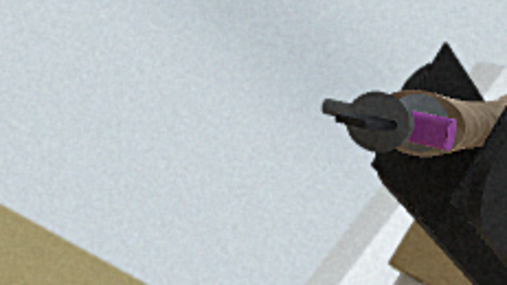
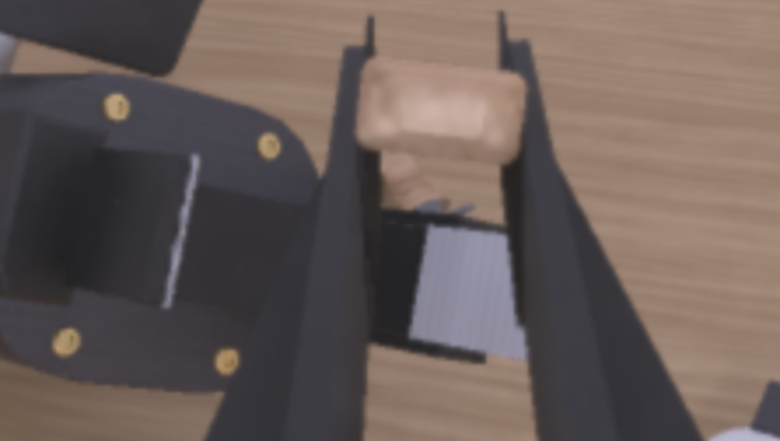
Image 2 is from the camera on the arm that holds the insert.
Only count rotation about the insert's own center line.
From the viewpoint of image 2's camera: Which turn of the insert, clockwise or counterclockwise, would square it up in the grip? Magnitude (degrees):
Counterclockwise, 8.6 deg
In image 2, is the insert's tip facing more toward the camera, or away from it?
Away
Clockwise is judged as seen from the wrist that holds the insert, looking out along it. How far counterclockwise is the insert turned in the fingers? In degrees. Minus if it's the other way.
-8.6
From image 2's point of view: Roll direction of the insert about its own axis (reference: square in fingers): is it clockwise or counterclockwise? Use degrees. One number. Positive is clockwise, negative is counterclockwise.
8.6
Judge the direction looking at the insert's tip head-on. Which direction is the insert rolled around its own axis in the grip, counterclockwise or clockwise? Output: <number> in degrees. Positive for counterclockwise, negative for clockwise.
8.6
